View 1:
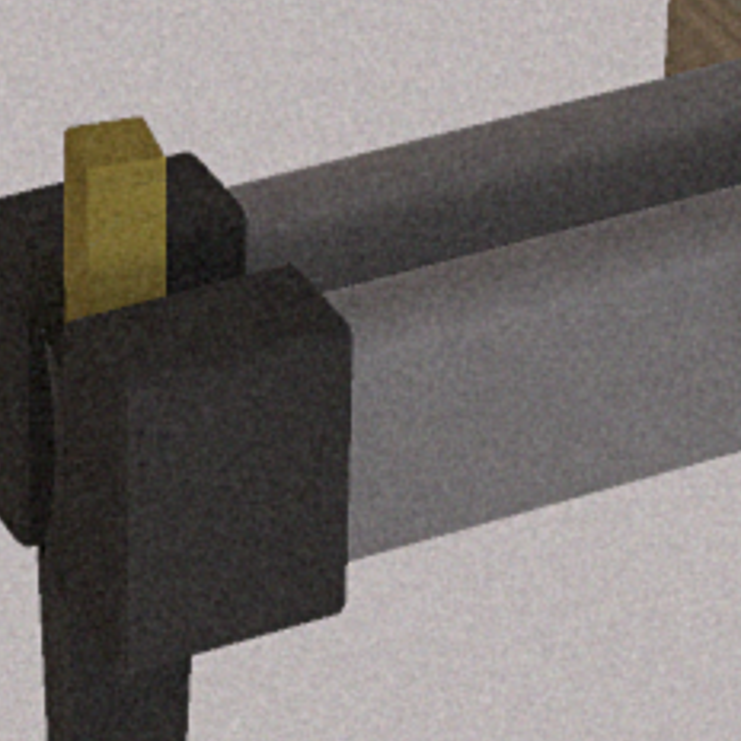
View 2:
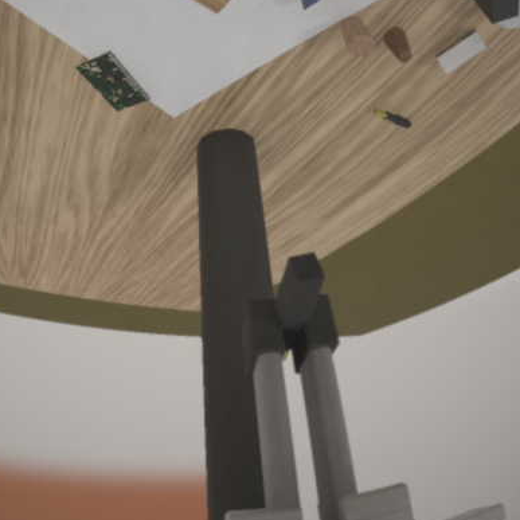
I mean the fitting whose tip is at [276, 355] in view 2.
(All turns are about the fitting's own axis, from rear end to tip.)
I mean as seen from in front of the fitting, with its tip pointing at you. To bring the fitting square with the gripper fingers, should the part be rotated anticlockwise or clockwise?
anticlockwise
